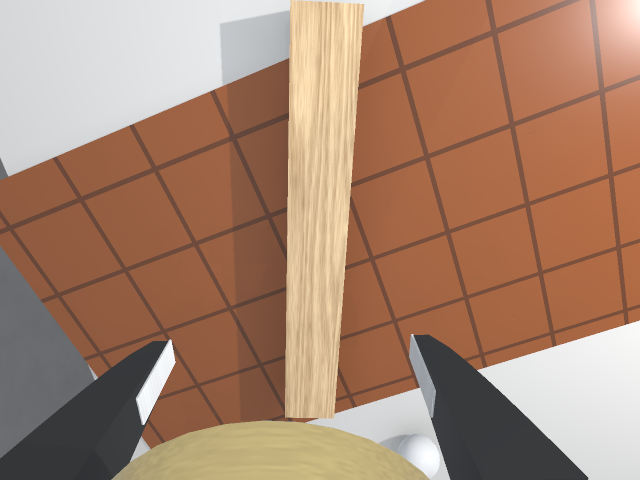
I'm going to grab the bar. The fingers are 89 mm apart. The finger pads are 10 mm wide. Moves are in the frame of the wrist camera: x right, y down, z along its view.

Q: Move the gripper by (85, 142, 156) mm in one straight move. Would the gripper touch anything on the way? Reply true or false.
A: false
